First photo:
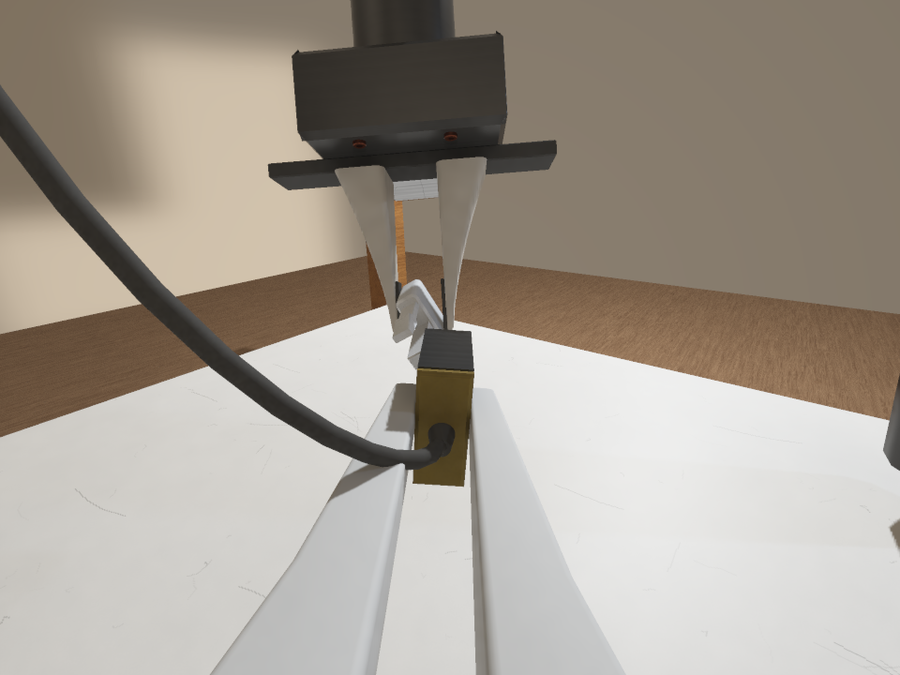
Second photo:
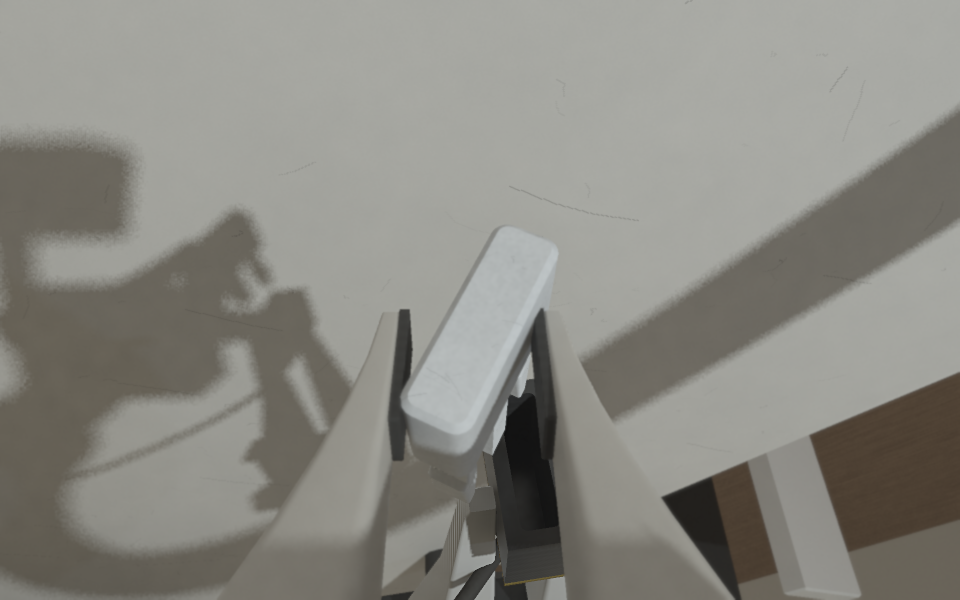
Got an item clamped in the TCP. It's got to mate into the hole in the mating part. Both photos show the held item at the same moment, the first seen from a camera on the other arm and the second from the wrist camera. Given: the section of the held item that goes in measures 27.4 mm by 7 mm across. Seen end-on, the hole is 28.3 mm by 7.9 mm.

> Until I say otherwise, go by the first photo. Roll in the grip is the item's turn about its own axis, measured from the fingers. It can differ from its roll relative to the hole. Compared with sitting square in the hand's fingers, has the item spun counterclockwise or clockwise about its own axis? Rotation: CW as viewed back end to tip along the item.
clockwise

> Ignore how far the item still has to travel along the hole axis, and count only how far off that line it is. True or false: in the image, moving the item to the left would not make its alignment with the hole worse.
False

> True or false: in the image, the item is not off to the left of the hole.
False

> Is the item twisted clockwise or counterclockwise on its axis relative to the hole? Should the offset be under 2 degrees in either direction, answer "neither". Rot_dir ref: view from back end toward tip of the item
clockwise

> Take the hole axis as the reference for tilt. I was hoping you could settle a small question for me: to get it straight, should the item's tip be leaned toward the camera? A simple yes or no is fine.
Yes

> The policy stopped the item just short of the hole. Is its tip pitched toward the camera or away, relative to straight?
Its tip is pitched away from the camera.
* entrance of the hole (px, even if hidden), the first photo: (445, 379)
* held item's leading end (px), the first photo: (419, 360)
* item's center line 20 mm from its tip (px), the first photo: (423, 336)
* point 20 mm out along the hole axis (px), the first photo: (446, 354)
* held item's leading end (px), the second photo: (481, 435)
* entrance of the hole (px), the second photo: (528, 458)
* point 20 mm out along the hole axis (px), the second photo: (533, 416)
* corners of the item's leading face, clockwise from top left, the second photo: (492, 371), (525, 386), (469, 504), (433, 487)
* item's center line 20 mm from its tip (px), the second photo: (482, 393)
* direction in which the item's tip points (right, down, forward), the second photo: [-0.01, 0.49, 0.87]
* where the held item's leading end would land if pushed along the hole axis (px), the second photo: (481, 463)
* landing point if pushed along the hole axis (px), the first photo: (415, 379)

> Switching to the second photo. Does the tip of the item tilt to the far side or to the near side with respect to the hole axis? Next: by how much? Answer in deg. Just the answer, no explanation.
4 degrees to the far side

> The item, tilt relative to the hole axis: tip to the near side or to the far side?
far side
